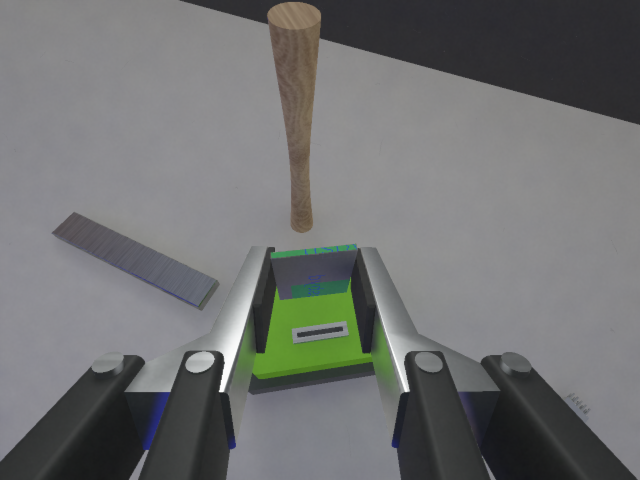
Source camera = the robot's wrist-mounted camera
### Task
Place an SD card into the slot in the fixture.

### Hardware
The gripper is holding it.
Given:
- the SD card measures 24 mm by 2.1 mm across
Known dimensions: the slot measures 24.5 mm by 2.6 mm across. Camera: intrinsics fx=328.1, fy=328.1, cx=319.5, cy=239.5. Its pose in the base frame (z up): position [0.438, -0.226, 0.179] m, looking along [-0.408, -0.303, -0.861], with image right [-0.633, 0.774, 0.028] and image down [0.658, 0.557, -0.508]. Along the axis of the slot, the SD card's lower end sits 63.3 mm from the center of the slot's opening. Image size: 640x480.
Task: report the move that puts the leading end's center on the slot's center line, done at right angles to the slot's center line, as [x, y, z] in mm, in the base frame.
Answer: [-5.2, 1.3, 0.0]
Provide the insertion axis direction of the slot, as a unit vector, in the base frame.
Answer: [0.00, 0.00, -1.00]
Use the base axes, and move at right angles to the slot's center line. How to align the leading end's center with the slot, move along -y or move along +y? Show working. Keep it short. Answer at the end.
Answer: Move right ≈ 4.3 mm, along [-0.63, 0.77, 0.00]
Move down in the image ≈ -3.2 mm, along [0.77, 0.63, 0.00]
y: 4.3 × 0.77 + -3.2 × 0.63 = 1.3 mm
Answer: +y
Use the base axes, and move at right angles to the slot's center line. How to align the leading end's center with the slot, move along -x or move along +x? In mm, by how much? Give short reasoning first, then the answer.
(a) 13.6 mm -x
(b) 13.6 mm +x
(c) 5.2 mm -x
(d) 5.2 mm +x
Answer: Move right ≈ 4.3 mm, along [-0.63, 0.77, 0.00]
Move down in the image ≈ -3.2 mm, along [0.77, 0.63, 0.00]
x: 4.3 × -0.63 + -3.2 × 0.77 = -5.2 mm
Answer: c
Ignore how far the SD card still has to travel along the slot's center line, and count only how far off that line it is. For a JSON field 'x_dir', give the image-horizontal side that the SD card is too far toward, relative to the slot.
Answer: left
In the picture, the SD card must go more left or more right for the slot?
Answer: More right
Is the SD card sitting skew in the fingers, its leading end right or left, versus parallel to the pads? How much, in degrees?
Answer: 0°
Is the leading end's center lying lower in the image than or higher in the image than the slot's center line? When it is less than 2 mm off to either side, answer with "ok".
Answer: lower
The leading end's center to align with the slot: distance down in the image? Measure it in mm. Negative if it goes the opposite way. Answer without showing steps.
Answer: -3.2
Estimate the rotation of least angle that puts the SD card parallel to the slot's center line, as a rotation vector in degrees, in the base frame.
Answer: [0, 0, 0]
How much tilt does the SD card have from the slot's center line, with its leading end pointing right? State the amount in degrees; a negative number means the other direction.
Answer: 0
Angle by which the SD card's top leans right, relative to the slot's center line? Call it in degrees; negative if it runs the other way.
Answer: 0
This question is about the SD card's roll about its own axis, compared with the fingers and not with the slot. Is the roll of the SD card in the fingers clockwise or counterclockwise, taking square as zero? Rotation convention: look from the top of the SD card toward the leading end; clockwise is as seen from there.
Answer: counterclockwise
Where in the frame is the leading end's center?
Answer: (313, 293)
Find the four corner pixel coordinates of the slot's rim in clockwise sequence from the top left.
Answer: (296, 332), (342, 326), (343, 331), (297, 337)
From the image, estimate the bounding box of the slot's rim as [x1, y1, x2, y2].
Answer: [296, 326, 343, 337]
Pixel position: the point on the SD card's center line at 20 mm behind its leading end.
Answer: (313, 269)
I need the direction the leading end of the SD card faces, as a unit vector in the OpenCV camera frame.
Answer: [-0.03, 0.51, 0.86]
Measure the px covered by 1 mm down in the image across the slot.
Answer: 1.9
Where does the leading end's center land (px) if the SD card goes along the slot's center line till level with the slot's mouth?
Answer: (312, 338)
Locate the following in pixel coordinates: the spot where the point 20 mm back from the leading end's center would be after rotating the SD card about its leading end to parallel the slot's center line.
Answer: (313, 269)
